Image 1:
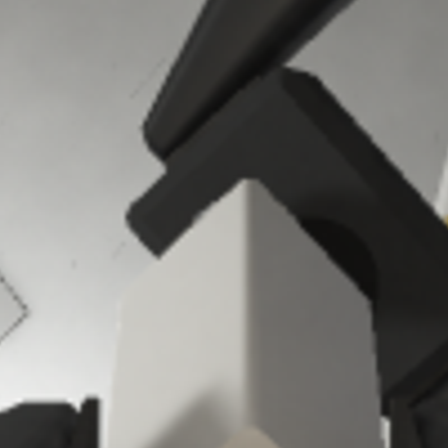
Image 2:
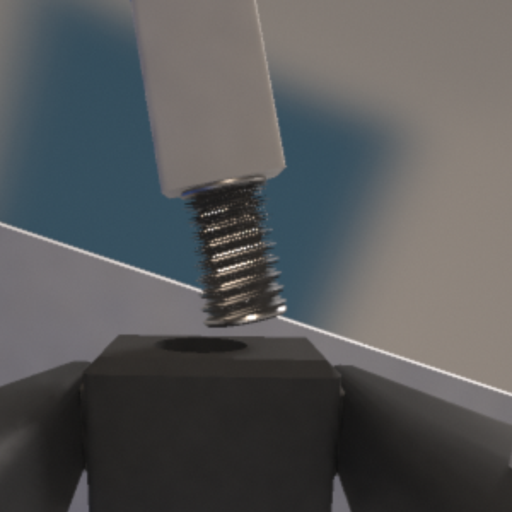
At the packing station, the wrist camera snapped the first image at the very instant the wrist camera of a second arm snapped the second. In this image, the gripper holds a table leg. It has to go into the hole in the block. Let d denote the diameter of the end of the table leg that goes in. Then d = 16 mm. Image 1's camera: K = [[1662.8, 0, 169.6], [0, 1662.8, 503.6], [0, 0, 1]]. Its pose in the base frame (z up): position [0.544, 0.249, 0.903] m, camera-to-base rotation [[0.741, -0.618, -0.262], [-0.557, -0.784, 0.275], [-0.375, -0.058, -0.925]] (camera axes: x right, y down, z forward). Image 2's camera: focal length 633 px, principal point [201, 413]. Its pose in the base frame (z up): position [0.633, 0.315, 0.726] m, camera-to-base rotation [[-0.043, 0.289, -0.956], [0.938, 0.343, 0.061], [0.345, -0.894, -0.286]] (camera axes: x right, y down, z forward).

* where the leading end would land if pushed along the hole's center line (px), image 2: [244, 342]
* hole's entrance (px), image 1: [310, 285]
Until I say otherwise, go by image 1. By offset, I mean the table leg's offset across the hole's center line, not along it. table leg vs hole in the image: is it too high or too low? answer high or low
high
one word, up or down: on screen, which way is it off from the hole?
up
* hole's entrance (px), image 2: [200, 344]
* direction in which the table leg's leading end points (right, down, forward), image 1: [0.04, -0.36, 0.93]
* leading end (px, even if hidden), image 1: [244, 255]
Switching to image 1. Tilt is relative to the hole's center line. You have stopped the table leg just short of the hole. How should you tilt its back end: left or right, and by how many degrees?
Left, 8°
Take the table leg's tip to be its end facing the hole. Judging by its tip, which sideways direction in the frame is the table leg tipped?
Left
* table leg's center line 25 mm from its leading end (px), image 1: [244, 306]
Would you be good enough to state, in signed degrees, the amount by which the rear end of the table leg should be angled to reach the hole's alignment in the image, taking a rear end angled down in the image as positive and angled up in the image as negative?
-8°
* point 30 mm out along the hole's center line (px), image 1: [283, 311]
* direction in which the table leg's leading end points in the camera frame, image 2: [0.19, 0.95, 0.27]
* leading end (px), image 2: [245, 318]
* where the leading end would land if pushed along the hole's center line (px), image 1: [249, 252]
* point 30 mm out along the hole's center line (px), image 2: [202, 168]
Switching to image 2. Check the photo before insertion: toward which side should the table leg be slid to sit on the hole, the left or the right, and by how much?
The left, 8.2 mm
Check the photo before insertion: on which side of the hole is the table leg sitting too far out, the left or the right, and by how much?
The right, 8.2 mm
